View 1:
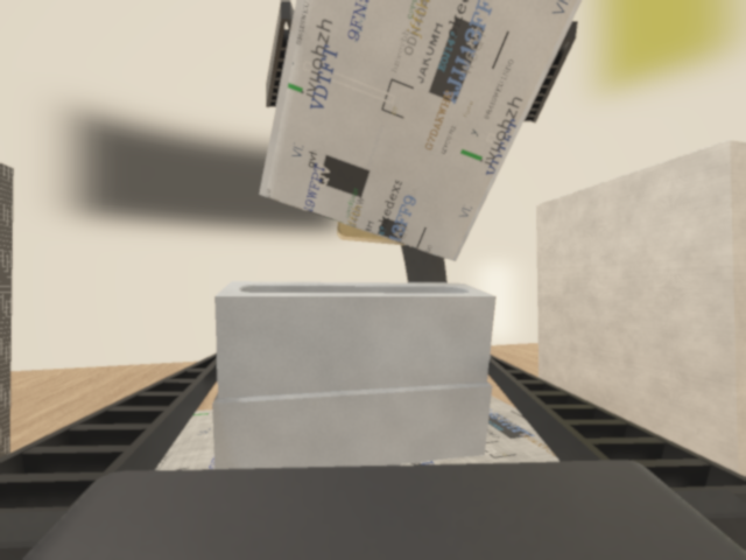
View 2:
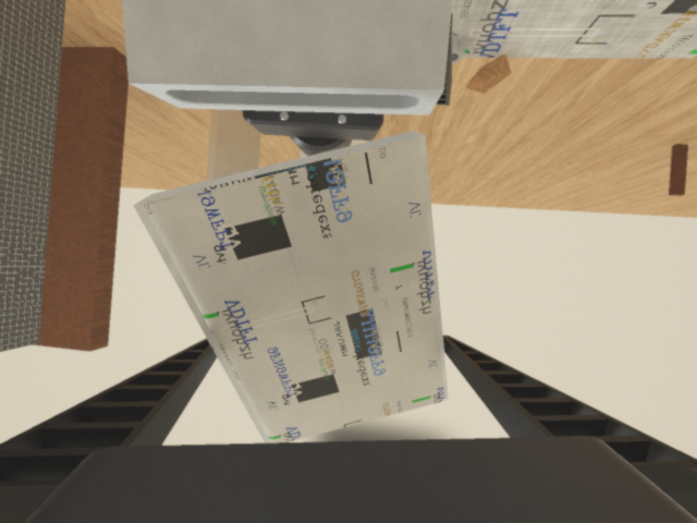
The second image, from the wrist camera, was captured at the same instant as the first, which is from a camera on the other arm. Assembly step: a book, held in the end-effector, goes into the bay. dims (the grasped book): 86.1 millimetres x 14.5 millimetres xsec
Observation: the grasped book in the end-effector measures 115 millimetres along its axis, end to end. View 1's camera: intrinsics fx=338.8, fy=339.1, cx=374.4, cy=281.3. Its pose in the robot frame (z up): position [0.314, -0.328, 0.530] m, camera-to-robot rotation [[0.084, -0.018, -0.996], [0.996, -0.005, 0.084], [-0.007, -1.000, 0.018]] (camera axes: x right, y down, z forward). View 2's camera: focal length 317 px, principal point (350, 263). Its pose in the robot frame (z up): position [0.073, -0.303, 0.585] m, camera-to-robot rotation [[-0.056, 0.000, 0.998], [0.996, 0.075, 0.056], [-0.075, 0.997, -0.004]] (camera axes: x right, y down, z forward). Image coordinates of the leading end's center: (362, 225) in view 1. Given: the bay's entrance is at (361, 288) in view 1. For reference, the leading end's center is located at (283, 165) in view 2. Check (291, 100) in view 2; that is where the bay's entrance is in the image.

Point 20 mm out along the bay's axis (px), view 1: (363, 236)
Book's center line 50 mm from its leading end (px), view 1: (405, 100)
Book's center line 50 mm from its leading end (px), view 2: (323, 299)
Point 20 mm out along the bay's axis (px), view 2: (291, 160)
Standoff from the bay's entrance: 23.8 mm
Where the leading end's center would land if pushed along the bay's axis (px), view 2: (284, 79)
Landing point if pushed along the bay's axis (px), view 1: (360, 280)
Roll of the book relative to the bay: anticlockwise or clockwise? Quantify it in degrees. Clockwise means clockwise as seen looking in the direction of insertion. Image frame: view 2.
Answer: Clockwise, 11.3 degrees
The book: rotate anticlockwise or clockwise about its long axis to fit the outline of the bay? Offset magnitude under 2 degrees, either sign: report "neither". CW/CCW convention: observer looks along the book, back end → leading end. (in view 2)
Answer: Anticlockwise
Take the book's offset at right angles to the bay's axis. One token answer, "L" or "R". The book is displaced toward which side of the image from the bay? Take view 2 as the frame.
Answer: L
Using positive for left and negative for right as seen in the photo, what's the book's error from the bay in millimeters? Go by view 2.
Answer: +2.4 mm
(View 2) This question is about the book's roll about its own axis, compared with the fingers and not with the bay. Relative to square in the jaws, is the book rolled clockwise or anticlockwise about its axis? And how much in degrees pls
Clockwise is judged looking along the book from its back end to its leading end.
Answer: Clockwise, 3.6 degrees
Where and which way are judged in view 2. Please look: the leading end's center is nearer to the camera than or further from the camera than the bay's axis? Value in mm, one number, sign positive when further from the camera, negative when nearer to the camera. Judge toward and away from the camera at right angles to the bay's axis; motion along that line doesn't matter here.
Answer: -19.4
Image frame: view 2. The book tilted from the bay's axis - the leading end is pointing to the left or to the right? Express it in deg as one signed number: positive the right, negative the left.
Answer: -17.4
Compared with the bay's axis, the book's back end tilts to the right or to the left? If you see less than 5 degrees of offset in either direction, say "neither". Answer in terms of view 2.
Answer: Right
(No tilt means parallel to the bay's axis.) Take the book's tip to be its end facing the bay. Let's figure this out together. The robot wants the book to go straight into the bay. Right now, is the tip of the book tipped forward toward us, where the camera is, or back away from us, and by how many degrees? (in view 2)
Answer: Forward toward us, 14.8 degrees.
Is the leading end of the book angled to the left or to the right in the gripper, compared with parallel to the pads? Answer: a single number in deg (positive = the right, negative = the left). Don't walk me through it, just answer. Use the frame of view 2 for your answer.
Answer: -16.0
